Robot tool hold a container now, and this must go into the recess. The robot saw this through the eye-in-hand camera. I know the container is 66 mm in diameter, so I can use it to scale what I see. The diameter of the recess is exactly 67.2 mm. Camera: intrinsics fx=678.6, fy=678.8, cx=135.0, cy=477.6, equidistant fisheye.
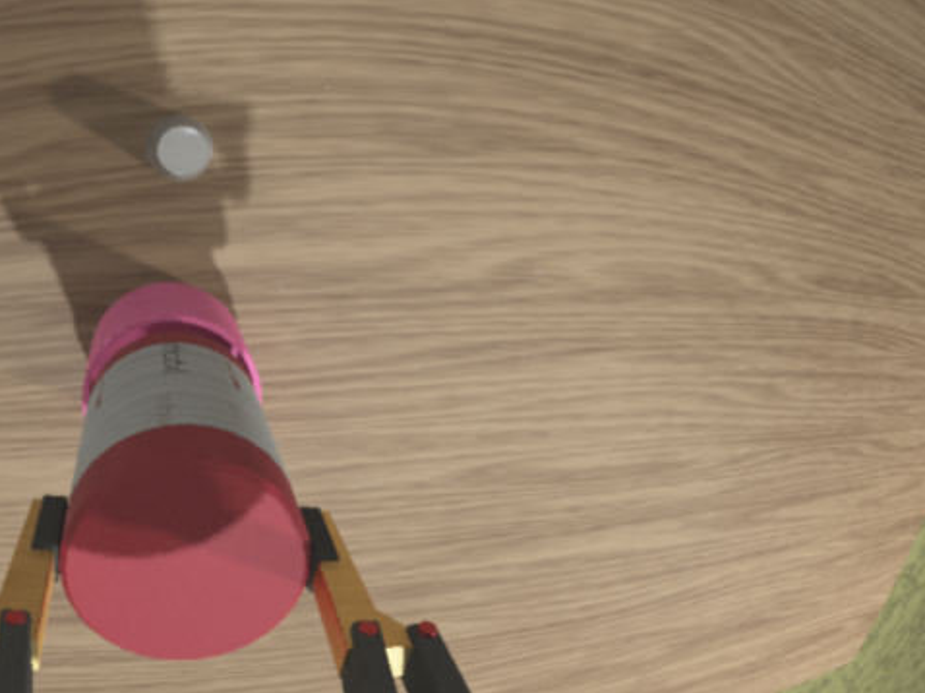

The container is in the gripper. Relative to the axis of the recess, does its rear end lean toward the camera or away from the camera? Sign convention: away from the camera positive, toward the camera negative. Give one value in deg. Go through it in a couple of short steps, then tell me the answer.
If it were straight, the container would be seen about 24° from end-on
It's seen about 24° from end-on
Its rear end leans 24 - 24 = 0°
Final answer: 0
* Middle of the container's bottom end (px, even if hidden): (172, 410)
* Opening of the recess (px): (172, 401)
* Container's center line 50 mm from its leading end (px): (178, 473)
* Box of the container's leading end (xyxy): [93, 335, 251, 479]
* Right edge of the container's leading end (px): (251, 403)
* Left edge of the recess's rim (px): (89, 409)
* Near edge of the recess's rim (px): (164, 321)
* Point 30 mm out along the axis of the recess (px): (175, 434)
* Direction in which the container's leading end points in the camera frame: [0.01, -0.49, 0.87]
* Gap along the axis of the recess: 7.8 mm
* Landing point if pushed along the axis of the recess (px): (171, 403)
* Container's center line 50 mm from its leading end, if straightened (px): (178, 473)
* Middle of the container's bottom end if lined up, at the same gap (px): (172, 409)
